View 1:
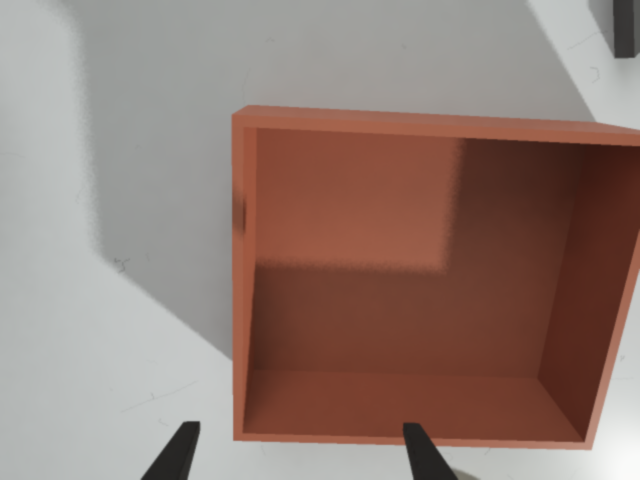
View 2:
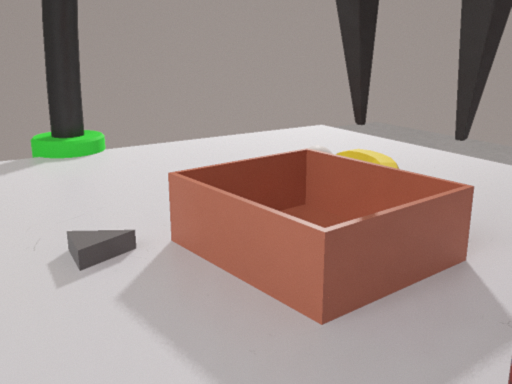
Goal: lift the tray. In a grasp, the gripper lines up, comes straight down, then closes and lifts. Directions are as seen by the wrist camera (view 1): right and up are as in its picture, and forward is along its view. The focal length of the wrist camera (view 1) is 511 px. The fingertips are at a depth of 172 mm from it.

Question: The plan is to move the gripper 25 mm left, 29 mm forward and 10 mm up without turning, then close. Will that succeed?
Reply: No

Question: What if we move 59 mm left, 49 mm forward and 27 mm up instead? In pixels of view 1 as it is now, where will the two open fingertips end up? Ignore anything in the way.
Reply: [89, 320] and [248, 322]

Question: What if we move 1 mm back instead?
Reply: [199, 426] and [403, 427]

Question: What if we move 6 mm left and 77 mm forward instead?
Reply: [224, 367] and [364, 369]
